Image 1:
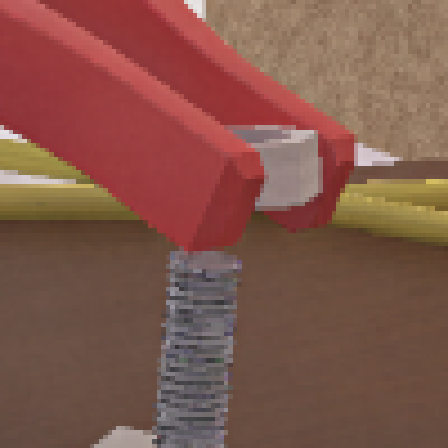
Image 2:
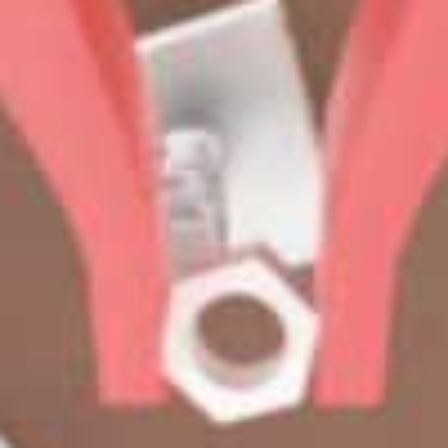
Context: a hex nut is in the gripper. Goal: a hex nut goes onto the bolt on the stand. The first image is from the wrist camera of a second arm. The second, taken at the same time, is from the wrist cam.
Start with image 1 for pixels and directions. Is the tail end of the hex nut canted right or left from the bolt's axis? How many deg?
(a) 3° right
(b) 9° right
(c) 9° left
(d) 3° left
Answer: c

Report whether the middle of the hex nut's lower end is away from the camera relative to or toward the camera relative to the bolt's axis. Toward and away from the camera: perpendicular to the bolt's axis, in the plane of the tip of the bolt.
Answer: away

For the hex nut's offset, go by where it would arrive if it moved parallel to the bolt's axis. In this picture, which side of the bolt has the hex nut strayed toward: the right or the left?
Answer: It has strayed toward the right.
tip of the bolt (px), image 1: [205, 257]
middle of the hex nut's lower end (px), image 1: [255, 198]
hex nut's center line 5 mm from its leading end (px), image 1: [252, 152]
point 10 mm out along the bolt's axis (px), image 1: [213, 166]
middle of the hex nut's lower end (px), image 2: [243, 318]
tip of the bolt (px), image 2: [185, 265]
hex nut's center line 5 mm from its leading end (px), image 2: [239, 336]
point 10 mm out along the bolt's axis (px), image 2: [183, 313]
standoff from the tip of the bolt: 6 mm
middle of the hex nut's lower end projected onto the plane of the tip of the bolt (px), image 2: [243, 288]
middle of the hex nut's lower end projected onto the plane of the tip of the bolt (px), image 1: [249, 256]
